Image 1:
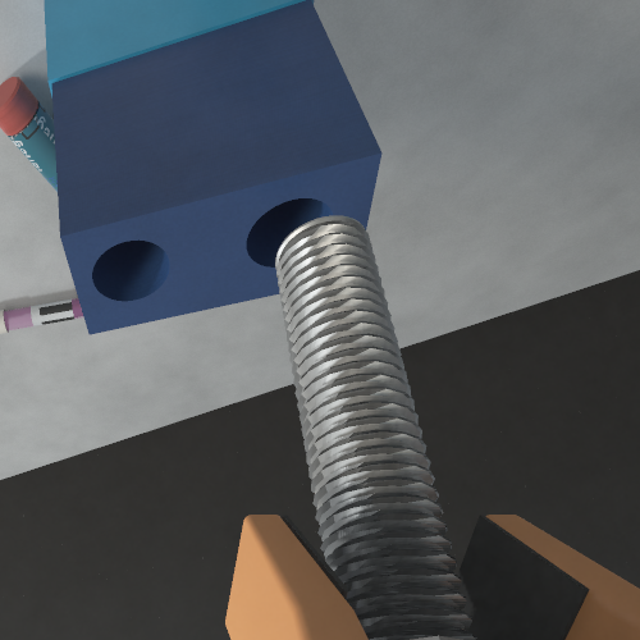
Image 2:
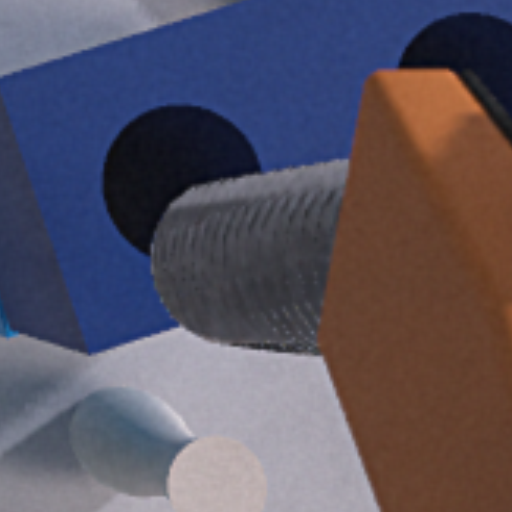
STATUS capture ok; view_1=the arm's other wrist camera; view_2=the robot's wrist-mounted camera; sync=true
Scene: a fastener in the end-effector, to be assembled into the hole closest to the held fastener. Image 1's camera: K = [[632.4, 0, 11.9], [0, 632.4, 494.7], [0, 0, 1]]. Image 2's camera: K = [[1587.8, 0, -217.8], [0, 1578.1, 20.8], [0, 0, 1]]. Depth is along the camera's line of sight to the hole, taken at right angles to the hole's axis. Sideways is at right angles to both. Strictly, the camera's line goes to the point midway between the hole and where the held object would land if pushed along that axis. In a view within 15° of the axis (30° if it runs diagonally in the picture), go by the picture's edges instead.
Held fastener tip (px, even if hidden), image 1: (320, 249)
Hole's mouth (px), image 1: (289, 234)
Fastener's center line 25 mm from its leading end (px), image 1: (337, 331)
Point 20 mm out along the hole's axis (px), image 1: (306, 290)
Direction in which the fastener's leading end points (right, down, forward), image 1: [0.09, -0.87, 0.48]
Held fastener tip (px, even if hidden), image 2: (227, 262)
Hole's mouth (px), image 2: (182, 184)
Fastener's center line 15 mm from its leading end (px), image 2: (277, 261)
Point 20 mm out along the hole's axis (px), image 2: (224, 176)
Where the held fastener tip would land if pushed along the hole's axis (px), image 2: (189, 262)
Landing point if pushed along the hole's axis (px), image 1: (302, 199)
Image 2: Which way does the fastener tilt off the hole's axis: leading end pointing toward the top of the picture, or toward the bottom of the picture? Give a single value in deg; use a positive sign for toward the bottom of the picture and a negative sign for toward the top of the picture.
+0.4
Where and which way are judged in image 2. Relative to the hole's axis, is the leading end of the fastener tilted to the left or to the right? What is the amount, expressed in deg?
4.9 degrees left
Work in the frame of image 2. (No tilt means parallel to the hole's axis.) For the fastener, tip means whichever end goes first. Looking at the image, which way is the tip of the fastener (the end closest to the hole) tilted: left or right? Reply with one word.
left
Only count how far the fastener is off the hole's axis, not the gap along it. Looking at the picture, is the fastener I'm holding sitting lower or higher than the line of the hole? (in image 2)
lower
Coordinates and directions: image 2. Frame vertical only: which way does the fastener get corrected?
Toward the top
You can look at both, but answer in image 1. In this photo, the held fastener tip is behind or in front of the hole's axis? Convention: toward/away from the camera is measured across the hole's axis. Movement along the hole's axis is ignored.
In front
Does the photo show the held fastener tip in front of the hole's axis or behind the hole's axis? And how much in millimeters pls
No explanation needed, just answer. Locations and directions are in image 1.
9 mm in front
